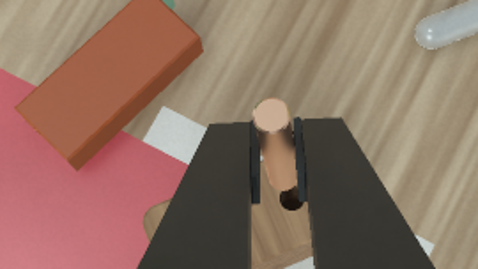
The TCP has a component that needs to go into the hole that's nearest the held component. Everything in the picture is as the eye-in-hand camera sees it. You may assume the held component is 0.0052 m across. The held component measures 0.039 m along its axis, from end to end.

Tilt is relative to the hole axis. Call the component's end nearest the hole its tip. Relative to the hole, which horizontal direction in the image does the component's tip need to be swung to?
Left

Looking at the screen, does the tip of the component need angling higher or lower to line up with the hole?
Higher

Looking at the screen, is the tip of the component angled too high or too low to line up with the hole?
Too low

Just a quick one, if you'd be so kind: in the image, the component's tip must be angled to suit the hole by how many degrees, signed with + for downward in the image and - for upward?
-2°

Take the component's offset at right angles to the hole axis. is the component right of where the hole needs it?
no

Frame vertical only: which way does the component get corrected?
Toward the top

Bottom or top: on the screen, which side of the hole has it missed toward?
bottom
